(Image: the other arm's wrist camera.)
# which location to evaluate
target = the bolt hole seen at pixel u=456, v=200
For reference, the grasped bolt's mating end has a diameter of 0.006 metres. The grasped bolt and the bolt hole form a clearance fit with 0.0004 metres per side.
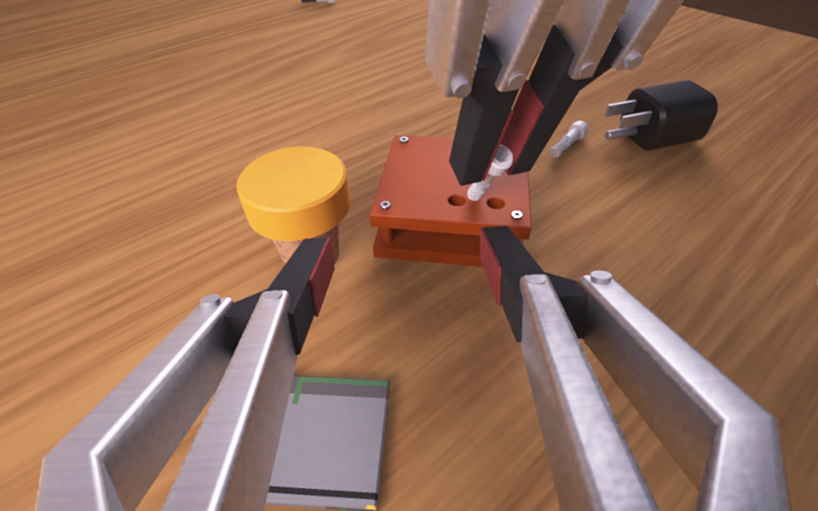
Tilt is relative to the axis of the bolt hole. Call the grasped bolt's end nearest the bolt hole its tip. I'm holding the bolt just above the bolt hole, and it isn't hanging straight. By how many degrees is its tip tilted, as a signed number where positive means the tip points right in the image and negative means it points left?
-14.0°

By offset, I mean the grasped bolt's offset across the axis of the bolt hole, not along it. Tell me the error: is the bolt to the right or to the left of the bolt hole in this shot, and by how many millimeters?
To the right, 7 millimeters

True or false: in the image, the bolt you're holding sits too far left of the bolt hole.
False

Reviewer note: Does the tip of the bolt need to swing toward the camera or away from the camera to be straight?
The tip needs to swing 25.6° toward the camera.

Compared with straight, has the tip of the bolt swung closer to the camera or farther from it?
farther

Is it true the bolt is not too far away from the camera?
No

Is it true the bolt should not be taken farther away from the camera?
Yes

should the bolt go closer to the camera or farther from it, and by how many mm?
closer to the camera, 3 mm
